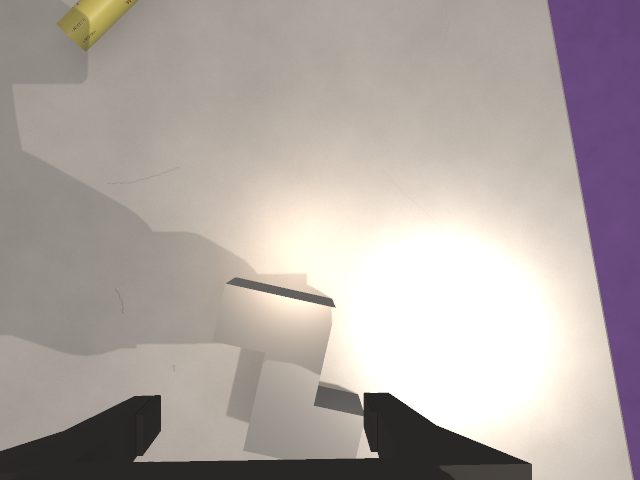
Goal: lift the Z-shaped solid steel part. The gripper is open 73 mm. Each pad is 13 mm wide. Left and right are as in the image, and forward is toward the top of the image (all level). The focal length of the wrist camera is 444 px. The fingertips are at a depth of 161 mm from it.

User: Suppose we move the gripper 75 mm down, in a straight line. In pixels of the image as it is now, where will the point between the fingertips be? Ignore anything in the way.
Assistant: [276, 354]

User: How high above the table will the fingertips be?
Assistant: -10 mm

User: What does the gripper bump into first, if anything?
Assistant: The table

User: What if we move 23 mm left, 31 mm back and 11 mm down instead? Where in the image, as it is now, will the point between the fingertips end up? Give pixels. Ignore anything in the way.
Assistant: [205, 479]

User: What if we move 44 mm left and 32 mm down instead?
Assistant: [167, 382]

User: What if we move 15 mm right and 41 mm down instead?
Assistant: [305, 375]
